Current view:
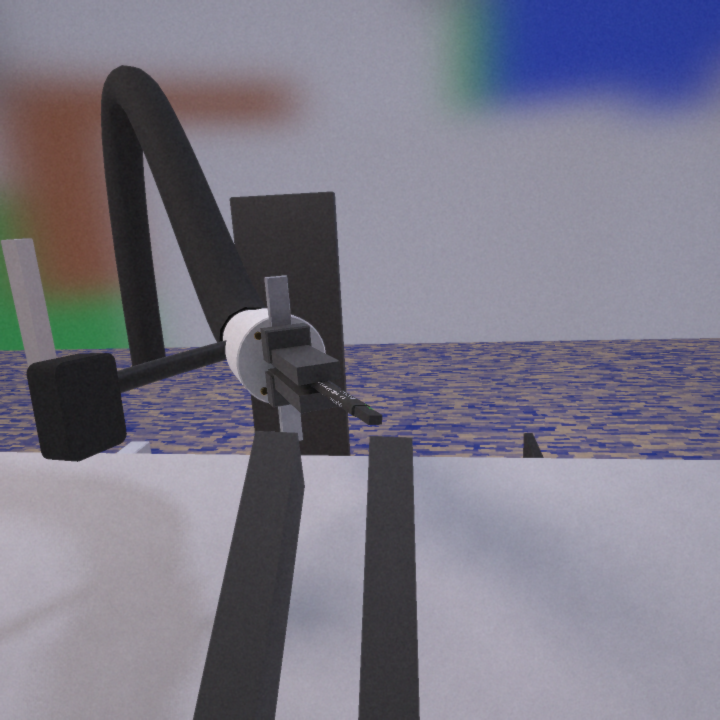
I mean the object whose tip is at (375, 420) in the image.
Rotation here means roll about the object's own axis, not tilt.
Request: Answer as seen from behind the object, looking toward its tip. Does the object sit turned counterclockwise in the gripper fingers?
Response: Yes
